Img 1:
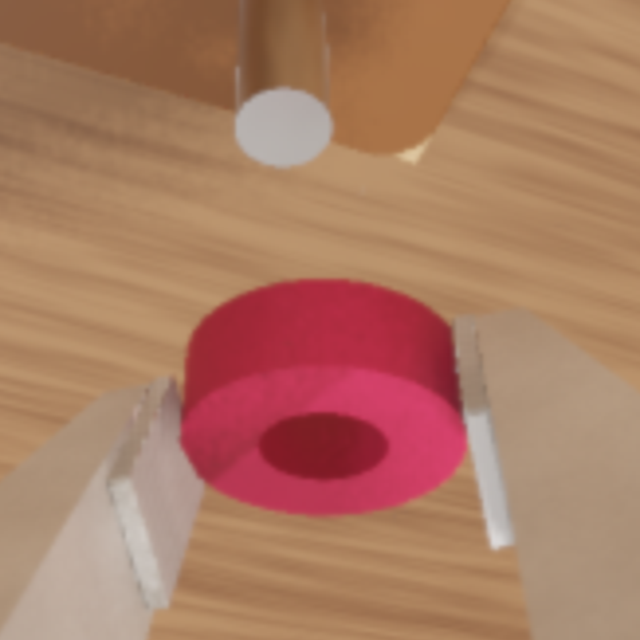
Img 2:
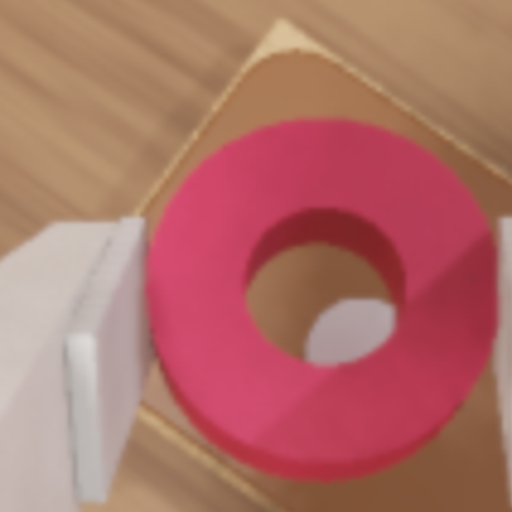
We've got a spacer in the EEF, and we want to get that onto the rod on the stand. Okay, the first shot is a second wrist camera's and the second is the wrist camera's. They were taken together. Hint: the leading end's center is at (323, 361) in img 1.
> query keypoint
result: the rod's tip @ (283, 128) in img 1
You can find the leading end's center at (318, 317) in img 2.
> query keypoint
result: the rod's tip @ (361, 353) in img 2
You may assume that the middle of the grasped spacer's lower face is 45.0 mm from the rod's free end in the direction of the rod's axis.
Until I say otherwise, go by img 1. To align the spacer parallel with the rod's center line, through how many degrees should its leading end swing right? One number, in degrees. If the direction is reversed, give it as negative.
-2
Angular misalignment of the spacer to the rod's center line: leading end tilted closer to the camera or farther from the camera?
Closer
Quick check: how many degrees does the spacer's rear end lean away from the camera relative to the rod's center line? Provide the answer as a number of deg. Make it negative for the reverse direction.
9
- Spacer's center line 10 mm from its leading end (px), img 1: (323, 439)
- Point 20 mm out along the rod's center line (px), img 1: (285, 225)
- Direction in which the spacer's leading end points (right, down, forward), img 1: [-0.01, -0.80, 0.60]
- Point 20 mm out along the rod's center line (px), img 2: (362, 337)
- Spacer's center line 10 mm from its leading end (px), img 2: (324, 288)
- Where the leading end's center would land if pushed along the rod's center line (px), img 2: (326, 359)
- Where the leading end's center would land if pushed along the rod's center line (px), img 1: (312, 118)
